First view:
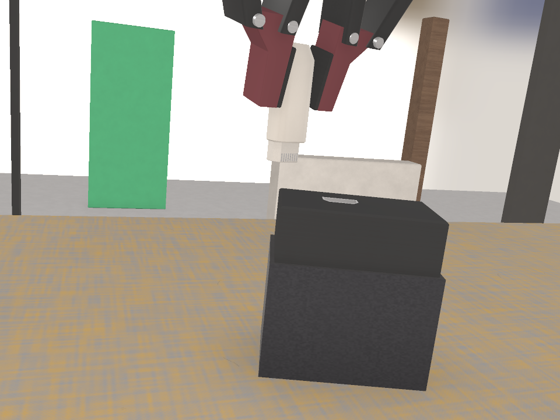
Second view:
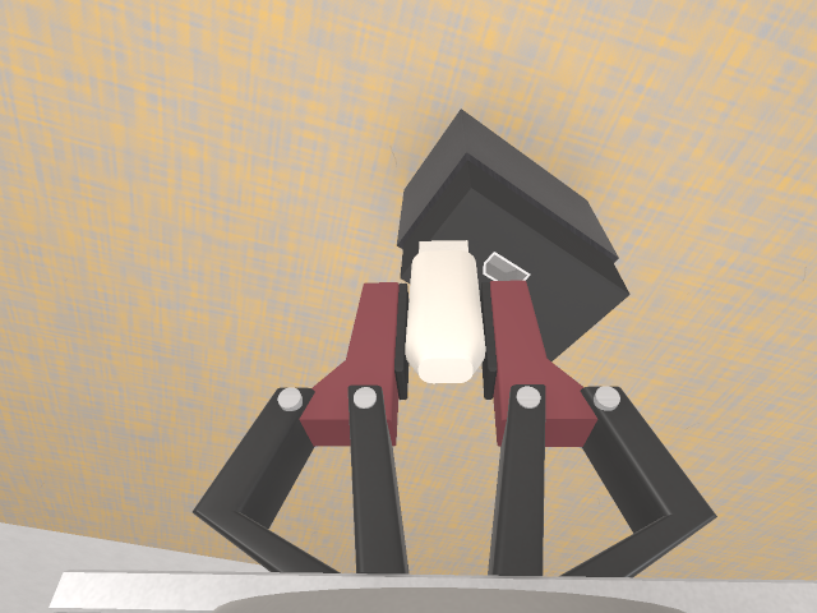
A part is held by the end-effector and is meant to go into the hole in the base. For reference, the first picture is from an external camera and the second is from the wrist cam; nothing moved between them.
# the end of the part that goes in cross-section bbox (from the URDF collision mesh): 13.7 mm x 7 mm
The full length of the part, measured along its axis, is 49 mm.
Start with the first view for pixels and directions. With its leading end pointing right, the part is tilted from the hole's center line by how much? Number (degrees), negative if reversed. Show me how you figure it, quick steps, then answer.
Leading end at (283, 161)
30 mm back along its center line: (291, 91)
If it were straight, that would be at (291, 91)
The difference has a component of 0.0 px left
At about 2.35 px/mm, that's 0.0 / 2.35 = 0.0 mm
Its tail end leans asin(0.0 / 30) = 0° that way
So: 0
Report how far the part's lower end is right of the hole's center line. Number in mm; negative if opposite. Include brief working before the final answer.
Leading end at (283, 161), hole at (340, 200)
Gap along the axis ≈ 14.6 mm
Pushed straight in, it lands at (280, 193)
Its miss has a component of 60.3 px left
Scale that way ≈ 2.27 px/mm
Offset = 60.3 / 2.27 = 26.6 mm
So: -26.6
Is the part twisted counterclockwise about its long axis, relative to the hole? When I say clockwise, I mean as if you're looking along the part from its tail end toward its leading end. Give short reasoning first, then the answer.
Across its leading end, its midline runs from (271, 161) to (296, 161)
Matched to the hole, that would run from (268, 159) to (299, 162)
So it's rolled about 36° counterclockwise
So: Yes
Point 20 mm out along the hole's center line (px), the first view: (346, 155)
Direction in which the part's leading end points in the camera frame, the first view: [-0.10, 0.97, 0.22]
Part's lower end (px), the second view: (443, 250)
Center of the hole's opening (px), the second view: (504, 272)
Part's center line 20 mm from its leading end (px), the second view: (444, 290)
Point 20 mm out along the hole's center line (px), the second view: (511, 308)
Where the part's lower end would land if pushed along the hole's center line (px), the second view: (443, 227)
